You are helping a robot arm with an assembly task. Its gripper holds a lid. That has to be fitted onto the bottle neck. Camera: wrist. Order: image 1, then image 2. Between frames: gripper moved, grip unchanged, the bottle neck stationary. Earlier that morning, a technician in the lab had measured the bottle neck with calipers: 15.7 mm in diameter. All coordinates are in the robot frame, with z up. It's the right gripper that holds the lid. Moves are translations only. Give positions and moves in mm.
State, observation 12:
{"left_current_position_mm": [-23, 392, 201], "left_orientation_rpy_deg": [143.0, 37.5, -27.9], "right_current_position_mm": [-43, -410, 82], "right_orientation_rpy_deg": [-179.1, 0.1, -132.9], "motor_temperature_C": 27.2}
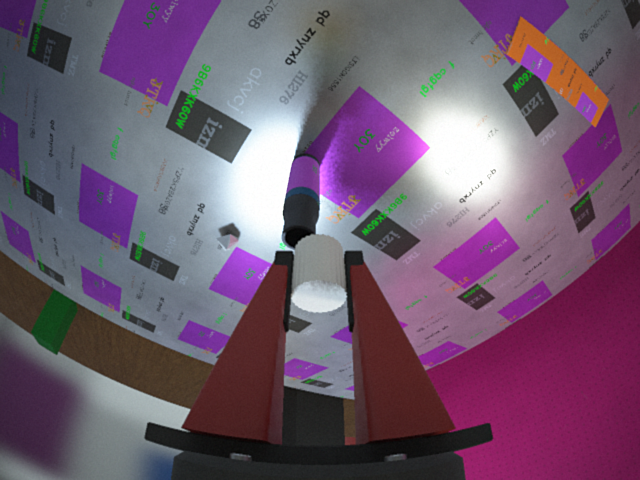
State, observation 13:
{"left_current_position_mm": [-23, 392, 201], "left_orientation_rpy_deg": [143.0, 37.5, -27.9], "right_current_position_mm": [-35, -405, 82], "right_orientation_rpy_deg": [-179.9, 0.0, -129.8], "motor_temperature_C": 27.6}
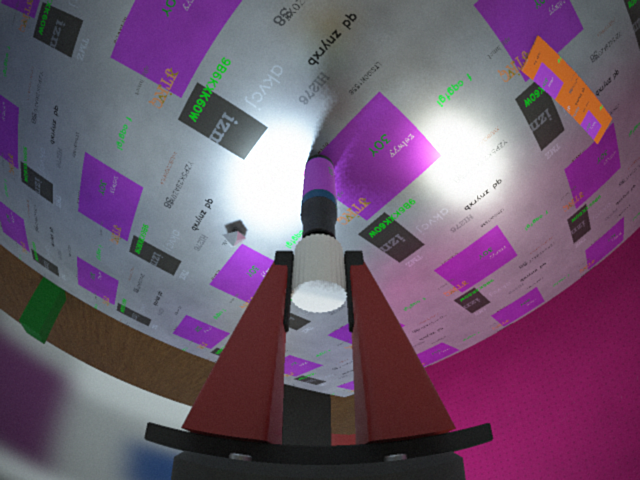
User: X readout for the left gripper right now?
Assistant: -23 mm

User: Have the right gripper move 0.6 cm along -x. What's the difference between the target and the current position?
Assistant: [-6, 0, 0]

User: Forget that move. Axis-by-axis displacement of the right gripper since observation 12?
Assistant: [8, 5, 0]
